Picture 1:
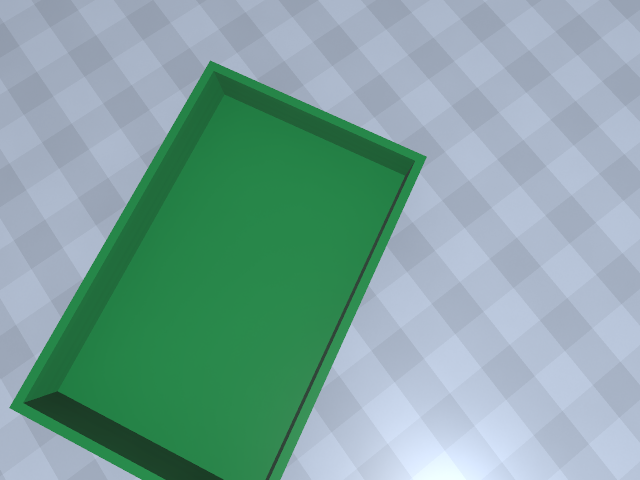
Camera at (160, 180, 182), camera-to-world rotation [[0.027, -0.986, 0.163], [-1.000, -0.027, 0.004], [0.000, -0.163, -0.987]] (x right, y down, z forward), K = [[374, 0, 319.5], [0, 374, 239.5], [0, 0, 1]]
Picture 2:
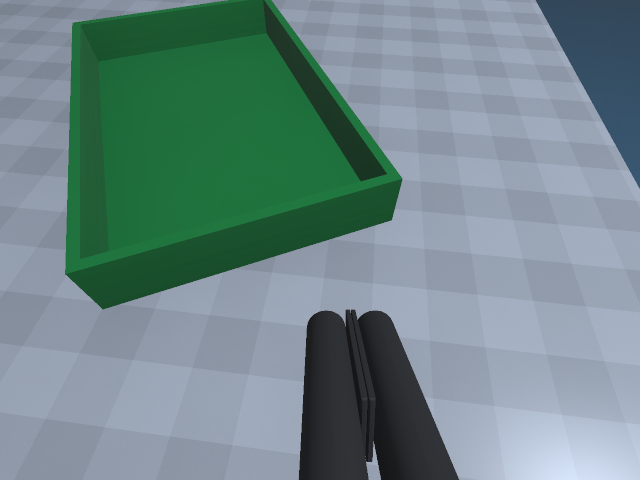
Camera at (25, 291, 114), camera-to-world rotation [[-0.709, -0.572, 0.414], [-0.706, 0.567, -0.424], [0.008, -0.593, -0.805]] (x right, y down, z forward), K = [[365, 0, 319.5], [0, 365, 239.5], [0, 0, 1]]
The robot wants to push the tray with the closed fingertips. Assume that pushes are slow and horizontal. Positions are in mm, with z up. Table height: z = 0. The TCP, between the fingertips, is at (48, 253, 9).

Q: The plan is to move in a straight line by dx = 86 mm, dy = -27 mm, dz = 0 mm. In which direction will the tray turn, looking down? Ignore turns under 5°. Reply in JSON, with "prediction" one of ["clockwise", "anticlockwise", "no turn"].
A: {"prediction": "no turn"}
